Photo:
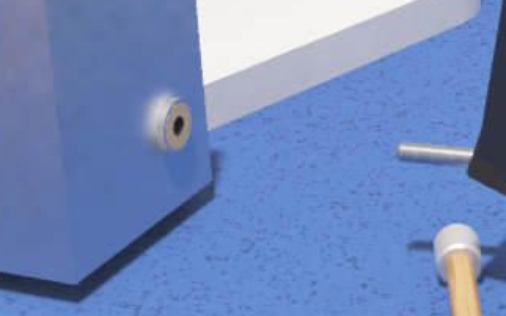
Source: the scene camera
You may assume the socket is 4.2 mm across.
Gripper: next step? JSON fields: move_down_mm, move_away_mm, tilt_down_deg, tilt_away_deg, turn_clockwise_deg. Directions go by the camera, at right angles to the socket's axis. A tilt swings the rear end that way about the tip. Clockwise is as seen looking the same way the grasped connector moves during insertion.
{"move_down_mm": 1.0, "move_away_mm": 0.5, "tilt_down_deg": 2, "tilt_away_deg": -9, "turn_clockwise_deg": 0}
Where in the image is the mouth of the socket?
(178, 126)
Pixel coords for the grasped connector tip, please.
(399, 151)
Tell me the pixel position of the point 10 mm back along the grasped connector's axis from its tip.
(447, 155)
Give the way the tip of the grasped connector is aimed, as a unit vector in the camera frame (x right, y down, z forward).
[-0.97, -0.06, 0.24]
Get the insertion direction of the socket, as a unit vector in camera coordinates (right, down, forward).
[-0.92, -0.07, 0.40]
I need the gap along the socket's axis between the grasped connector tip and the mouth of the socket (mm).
51.3 mm
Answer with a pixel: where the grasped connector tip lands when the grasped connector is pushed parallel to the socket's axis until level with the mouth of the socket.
(177, 121)
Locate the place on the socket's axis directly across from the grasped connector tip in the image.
(399, 156)
